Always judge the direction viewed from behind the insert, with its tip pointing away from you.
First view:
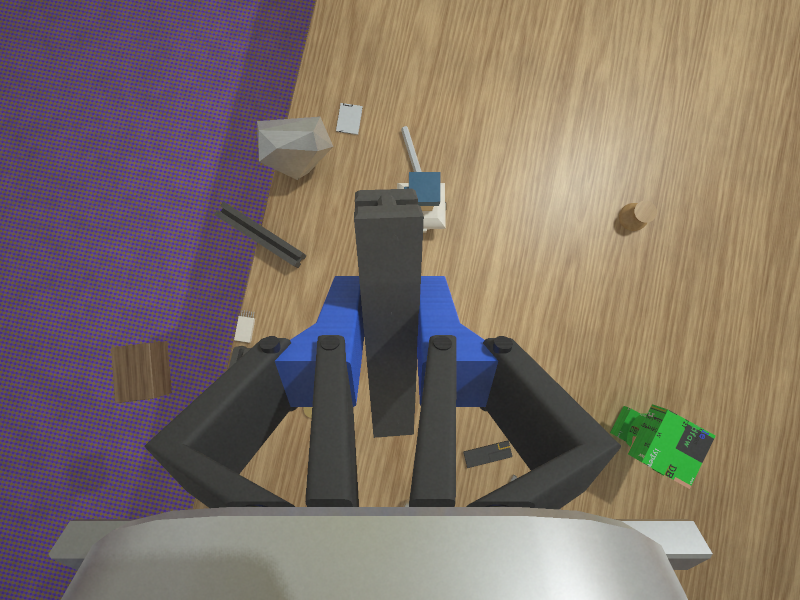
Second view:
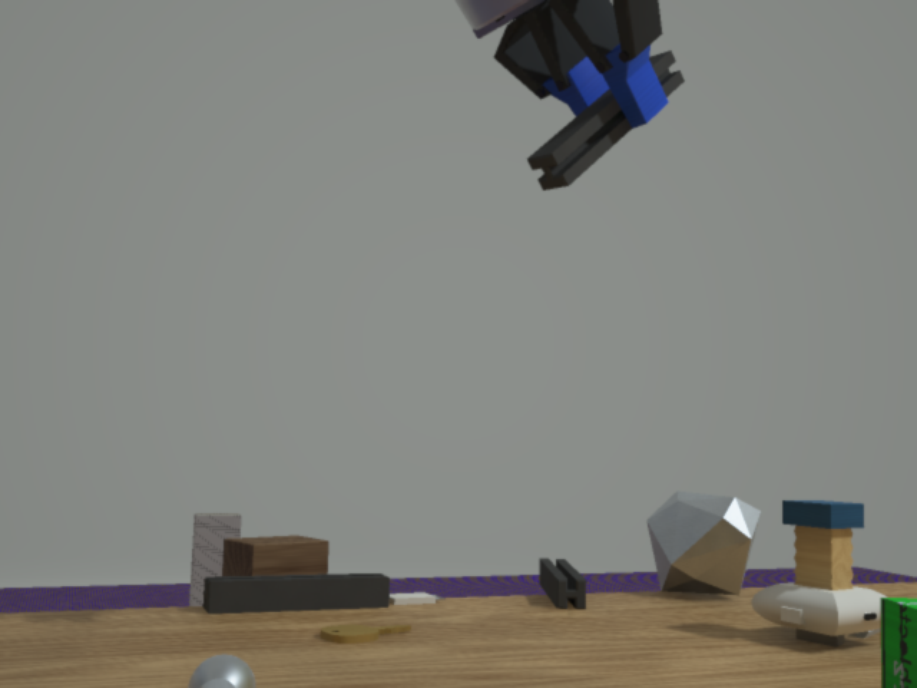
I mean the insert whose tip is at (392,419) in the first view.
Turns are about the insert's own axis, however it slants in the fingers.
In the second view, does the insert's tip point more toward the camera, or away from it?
toward

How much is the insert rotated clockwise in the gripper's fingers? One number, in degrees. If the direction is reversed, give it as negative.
-5
